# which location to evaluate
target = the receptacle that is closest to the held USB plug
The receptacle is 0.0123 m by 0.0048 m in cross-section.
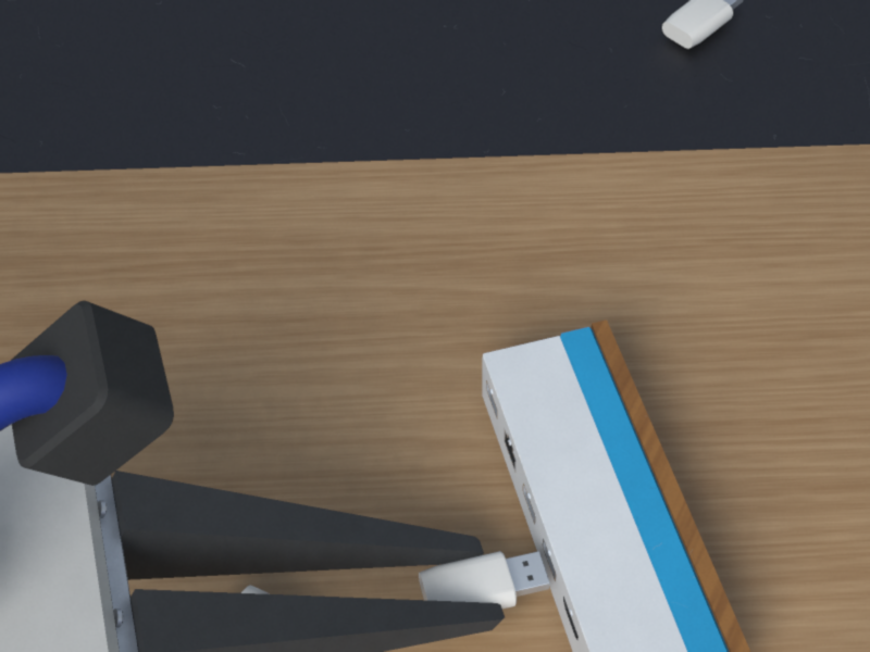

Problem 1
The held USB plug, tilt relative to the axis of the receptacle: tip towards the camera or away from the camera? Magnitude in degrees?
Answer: 2° away
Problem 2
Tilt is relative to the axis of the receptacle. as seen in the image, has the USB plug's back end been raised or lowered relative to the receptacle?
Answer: it's been raised.
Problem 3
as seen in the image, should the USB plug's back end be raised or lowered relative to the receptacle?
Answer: it should be lowered.
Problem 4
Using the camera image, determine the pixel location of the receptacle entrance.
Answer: (549, 560)
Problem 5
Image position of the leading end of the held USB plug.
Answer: (544, 570)
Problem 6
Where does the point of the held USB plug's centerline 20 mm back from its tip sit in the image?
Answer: (485, 583)
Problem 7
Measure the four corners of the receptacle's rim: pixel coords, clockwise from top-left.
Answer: (543, 540), (555, 573), (554, 579), (543, 547)
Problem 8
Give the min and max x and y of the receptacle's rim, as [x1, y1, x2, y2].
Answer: [543, 540, 555, 579]
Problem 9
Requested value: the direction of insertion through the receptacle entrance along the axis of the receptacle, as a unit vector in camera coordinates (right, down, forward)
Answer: [0.96, -0.22, 0.14]
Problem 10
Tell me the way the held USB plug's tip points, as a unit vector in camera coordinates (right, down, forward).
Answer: [0.97, -0.19, 0.16]
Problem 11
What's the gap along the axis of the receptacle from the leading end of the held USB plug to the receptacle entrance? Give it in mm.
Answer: 2.7 mm
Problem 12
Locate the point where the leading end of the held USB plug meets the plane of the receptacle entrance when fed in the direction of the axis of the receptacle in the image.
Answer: (552, 568)
